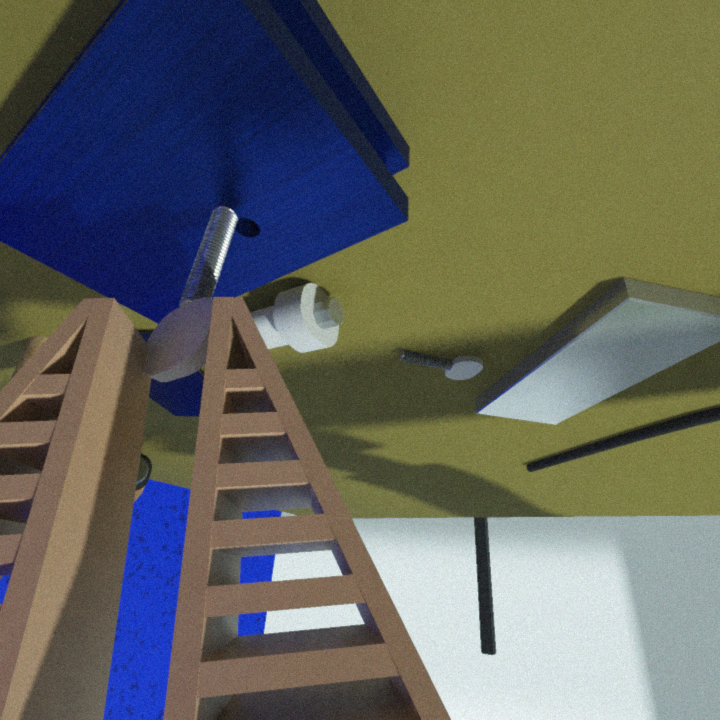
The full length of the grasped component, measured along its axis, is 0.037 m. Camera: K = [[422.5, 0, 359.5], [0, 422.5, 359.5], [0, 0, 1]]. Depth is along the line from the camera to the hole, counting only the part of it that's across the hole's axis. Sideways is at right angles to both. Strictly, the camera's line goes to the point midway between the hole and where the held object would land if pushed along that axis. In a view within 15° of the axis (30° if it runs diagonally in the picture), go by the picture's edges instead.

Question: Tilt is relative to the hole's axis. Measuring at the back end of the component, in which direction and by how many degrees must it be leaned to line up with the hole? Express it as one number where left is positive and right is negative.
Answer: -2°
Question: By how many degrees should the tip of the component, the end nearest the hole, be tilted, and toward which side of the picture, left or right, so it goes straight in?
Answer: 2° to the left
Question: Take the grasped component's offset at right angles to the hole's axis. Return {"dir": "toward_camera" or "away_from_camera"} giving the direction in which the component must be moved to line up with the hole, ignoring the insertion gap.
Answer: {"dir": "away_from_camera"}
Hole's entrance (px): [247, 227]
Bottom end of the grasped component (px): [225, 215]
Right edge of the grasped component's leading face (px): [237, 219]
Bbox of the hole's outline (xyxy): [233, 218, 260, 237]
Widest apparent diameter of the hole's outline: 28 px
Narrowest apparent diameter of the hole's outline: 18 px
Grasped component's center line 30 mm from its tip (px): [182, 339]
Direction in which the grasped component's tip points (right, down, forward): [0.09, -0.87, 0.48]
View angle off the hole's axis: 48°
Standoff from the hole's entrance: 1.9 mm
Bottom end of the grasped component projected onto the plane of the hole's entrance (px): [227, 208]
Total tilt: 2°
